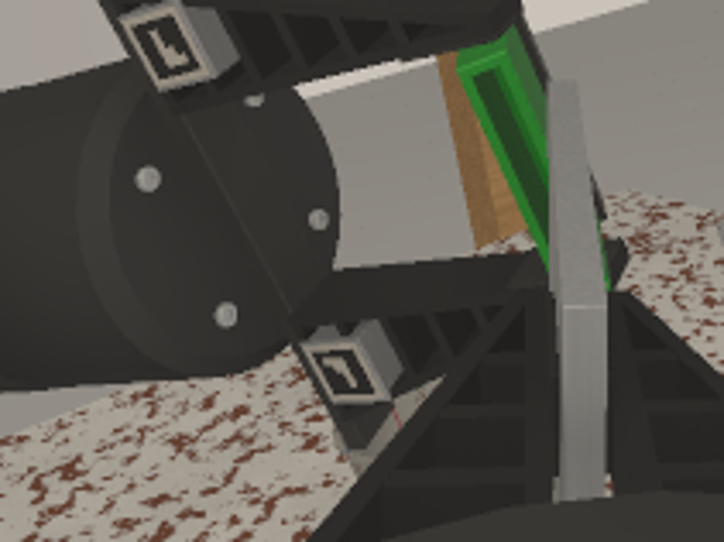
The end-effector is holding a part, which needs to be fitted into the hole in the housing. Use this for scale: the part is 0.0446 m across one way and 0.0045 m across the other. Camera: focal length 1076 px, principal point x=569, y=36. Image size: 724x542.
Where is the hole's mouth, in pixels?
x=536, y=185
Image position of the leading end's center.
x=562, y=208
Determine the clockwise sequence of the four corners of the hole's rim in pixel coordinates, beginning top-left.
x=470, y=76, x=499, y=65, x=598, y=287, x=571, y=297
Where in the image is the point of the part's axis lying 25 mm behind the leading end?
x=568, y=287
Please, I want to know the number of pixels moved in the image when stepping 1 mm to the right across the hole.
5.8
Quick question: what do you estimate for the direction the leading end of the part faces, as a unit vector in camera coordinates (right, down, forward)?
[-0.04, -0.29, 0.95]
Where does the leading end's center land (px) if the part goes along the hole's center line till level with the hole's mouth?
x=559, y=183
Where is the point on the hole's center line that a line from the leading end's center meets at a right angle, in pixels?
x=538, y=210
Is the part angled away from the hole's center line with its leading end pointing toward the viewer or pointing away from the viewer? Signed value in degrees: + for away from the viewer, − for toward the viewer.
0
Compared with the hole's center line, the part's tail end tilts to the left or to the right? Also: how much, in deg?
1 degree left
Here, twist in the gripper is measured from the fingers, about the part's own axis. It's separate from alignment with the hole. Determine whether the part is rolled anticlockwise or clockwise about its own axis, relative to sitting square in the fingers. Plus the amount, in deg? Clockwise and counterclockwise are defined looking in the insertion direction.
0 degrees
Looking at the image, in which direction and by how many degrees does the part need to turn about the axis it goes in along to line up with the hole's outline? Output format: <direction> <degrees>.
counterclockwise 22
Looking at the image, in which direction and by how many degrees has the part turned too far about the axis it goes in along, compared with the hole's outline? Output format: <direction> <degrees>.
clockwise 22
